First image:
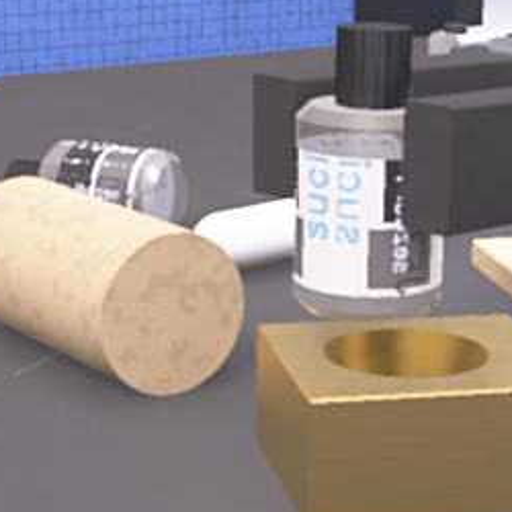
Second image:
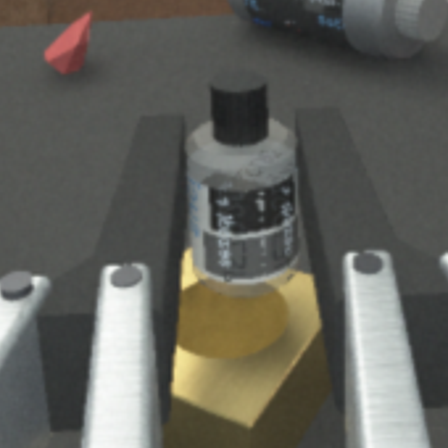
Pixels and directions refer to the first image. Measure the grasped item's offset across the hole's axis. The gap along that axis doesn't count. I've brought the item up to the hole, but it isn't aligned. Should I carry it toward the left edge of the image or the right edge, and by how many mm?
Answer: The right edge, 6.7 mm

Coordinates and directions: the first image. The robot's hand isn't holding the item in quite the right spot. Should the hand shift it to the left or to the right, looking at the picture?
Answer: It should shift it to the right.
